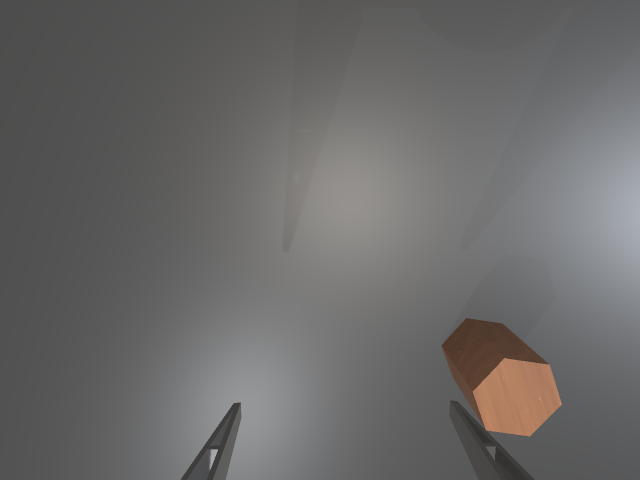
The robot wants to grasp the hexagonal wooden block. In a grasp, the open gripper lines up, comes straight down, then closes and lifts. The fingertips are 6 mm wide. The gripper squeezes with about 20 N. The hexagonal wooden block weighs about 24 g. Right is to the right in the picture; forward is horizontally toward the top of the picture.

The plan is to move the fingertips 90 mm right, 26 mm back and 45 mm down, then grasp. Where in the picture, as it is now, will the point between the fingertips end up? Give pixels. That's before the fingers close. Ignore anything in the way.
(526, 403)

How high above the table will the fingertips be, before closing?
18 mm

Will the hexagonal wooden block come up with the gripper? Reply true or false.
false

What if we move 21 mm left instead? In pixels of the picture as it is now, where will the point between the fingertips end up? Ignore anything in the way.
(287, 409)

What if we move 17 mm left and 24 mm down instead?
(301, 375)

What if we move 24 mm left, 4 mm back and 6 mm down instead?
(281, 408)

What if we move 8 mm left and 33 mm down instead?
(322, 364)
